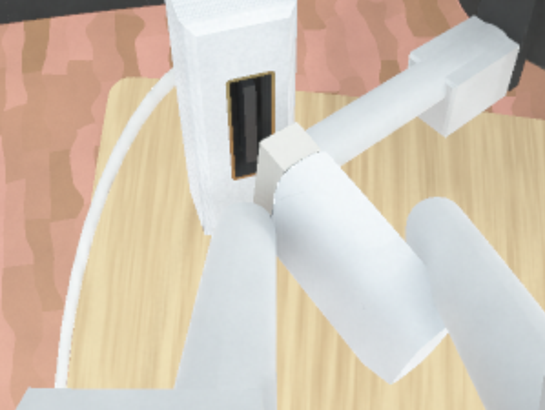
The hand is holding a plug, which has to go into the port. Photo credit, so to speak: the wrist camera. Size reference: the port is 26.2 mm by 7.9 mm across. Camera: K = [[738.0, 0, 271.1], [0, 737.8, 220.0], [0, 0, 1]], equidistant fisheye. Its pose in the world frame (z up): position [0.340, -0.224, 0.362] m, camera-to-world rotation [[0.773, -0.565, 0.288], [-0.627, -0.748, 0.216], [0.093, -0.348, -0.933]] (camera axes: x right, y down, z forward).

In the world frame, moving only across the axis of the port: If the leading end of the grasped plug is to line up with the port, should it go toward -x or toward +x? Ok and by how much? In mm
0.2 mm +x
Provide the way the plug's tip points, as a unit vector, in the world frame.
[0.05, 0.99, -0.12]
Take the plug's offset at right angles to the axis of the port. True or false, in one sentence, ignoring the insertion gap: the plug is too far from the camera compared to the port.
False, it is not too far from the camera.
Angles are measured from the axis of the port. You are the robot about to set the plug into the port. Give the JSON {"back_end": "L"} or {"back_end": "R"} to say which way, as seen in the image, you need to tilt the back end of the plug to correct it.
{"back_end": "L"}
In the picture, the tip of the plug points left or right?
left
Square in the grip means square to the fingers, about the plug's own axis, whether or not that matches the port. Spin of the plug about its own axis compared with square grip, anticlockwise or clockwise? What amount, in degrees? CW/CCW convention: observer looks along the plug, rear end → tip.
7° clockwise
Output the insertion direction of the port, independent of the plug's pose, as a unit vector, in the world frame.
[0.36, 0.88, -0.30]
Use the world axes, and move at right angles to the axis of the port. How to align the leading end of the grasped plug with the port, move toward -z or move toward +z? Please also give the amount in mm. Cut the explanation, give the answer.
2.1 mm -z
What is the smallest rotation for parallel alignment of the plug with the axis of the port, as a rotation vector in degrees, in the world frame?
[-11, -2, -18]
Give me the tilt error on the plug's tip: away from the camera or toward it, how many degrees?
Toward the camera, 15°
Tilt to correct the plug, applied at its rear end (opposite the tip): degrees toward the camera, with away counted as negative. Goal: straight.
15°
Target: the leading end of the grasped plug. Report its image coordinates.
x=271, y=172
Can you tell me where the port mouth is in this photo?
x=252, y=128
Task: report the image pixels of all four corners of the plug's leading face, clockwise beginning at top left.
x=259, y=141, x=296, y=120, x=281, y=198, x=250, y=217
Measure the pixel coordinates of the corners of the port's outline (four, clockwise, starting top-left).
x=229, y=82, x=271, y=73, x=271, y=169, x=235, y=178
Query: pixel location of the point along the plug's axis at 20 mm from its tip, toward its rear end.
x=341, y=256
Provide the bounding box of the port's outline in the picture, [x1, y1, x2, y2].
[229, 73, 271, 178]
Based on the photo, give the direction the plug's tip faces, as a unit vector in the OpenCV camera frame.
[-0.59, -0.73, 0.34]
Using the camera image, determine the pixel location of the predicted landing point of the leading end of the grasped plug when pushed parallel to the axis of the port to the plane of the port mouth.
x=249, y=121
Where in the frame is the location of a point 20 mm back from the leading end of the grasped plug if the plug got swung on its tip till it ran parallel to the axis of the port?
x=309, y=261
